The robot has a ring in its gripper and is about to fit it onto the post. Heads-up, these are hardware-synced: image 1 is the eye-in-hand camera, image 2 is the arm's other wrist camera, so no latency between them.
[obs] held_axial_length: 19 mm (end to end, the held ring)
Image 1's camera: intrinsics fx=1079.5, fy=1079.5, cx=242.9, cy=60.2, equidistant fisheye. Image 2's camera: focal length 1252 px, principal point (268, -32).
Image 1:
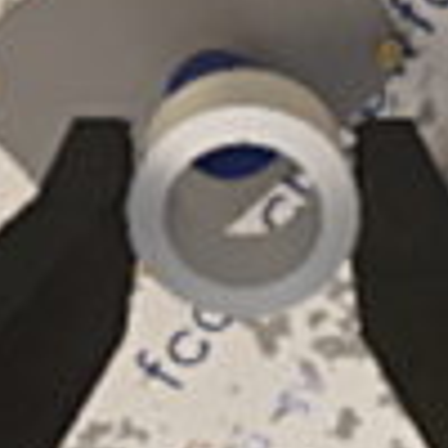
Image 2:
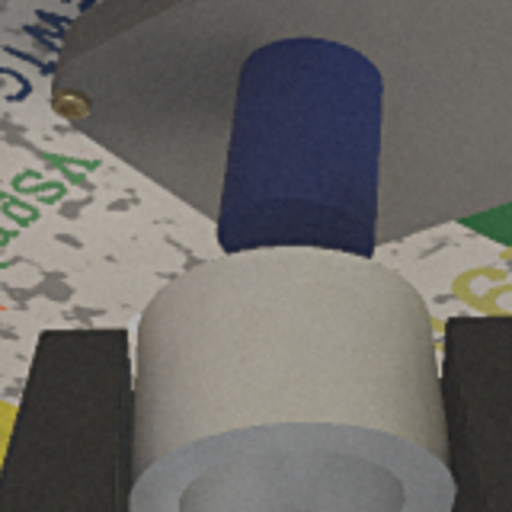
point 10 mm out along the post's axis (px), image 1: (239, 139)

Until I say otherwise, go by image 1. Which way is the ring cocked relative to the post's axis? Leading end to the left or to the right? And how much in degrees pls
right, 8 deg
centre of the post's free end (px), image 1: (231, 125)
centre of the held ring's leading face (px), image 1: (243, 168)
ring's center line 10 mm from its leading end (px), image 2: (288, 419)
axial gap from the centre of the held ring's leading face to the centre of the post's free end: 13.4 mm

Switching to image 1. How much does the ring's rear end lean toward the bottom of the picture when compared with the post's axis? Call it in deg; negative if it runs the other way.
+6
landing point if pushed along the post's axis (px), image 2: (295, 224)
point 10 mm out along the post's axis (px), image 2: (287, 320)
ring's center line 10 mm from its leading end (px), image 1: (243, 193)
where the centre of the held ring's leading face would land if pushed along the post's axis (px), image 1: (232, 148)
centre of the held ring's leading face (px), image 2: (284, 332)

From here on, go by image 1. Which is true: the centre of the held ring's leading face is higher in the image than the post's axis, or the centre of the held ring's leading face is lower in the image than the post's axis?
lower
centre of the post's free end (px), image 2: (295, 241)
